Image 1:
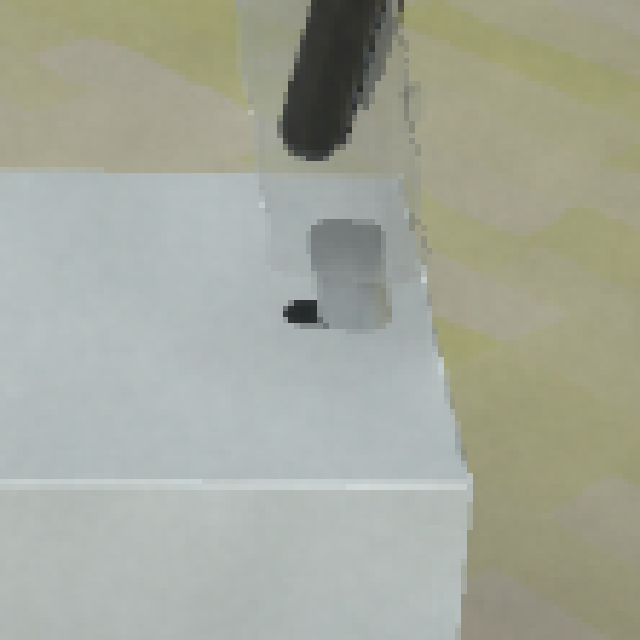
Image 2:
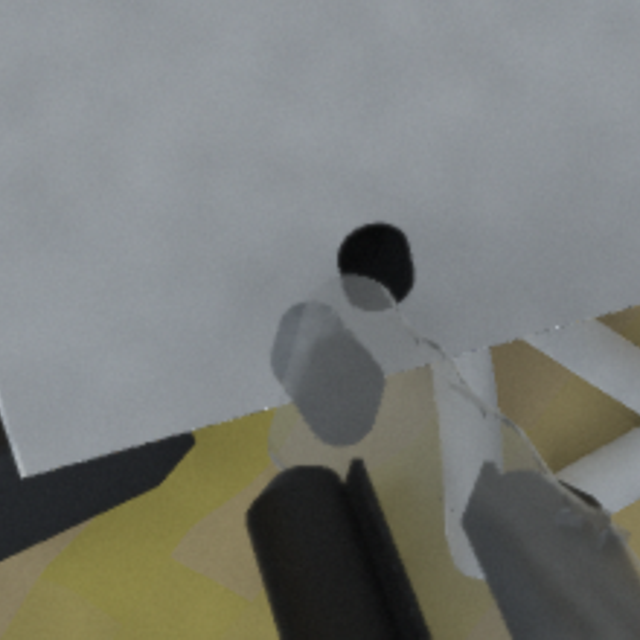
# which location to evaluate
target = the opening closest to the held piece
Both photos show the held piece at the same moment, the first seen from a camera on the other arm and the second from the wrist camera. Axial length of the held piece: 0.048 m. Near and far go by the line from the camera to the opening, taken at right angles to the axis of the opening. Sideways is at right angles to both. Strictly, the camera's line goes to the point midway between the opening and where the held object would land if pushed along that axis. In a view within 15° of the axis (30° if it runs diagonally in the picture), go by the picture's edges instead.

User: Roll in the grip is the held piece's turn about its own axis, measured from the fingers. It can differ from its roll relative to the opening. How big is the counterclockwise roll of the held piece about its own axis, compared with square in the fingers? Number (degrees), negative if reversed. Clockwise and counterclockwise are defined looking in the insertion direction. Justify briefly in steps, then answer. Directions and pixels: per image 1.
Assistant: Across its tip, its midline runs from (321, 315) to (389, 323)
Square in the fingers, that would run from (319, 318) to (391, 320)
So it's rolled about 10° clockwise
Answer: -10
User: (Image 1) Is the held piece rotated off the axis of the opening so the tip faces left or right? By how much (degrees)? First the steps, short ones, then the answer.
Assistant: Tip at (355, 319)
10 mm back along its center line: (343, 217)
If it were straight, that would be at (362, 217)
The difference has a component of 19.5 px left
At about 11.5 px/mm, that's 19.5 / 11.5 = 1.7 mm
Its back end leans asin(1.7 / 10) = 10° that way, so its tip points right
Answer: Right, 10°
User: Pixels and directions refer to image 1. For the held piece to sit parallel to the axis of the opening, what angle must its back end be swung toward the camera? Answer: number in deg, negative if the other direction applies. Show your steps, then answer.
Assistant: If it were straight, the held piece would be seen about 62° from end-on
It's seen about 62° from end-on
Its back end leans 62 - 62 = 0°
Answer: 0
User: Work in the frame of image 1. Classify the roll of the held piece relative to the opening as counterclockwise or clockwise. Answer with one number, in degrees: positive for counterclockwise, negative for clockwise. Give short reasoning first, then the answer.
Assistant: Across its tip, its midline runs from (321, 315) to (389, 323)
Matched to the opening, that would run from (318, 324) to (392, 314)
So it's rolled about 30° clockwise
Answer: -30
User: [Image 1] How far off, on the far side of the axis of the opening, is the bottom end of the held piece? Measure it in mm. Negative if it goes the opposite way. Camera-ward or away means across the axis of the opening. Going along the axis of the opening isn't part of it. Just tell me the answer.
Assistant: -6.8
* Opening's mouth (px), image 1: (324, 313)
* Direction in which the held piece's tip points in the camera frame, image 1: [0.11, 0.87, 0.47]
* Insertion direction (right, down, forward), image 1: [-0.06, 0.87, 0.49]
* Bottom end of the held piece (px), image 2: (303, 342)
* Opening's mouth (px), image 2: (376, 267)
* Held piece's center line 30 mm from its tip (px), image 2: (497, 597)
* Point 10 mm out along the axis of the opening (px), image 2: (435, 348)
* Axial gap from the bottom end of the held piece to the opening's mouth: 3.2 mm
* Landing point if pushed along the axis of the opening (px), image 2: (288, 317)
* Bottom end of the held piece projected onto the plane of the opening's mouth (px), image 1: (353, 351)
